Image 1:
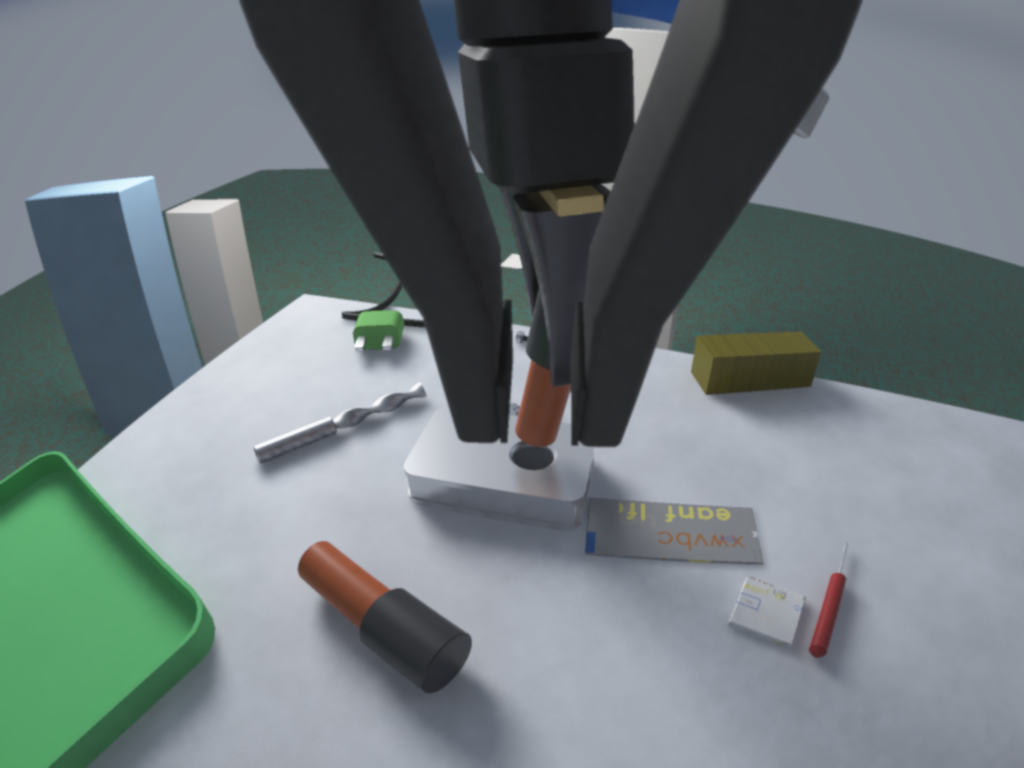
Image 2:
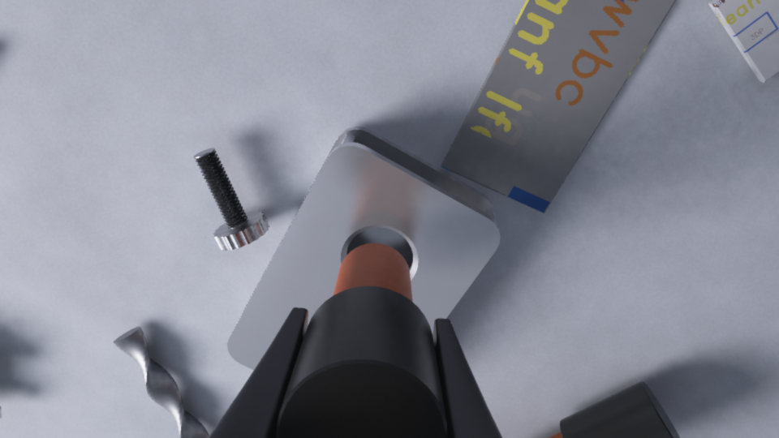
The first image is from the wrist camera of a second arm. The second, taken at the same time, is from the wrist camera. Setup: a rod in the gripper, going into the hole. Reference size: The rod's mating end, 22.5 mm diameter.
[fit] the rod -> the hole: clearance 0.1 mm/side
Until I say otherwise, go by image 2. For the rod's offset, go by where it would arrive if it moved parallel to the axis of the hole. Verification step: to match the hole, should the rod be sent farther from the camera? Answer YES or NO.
YES

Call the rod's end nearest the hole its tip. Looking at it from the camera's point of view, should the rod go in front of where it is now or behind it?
behind

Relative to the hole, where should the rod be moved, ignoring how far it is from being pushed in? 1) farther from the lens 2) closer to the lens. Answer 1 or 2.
1

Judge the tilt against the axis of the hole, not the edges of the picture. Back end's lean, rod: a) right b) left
a

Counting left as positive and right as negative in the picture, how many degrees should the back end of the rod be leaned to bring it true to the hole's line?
2°

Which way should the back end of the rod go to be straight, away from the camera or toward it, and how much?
Away from the camera, 11 degrees.

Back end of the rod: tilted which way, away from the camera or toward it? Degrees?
Toward the camera, 11°

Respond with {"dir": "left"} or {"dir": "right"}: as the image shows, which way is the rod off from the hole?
{"dir": "left"}
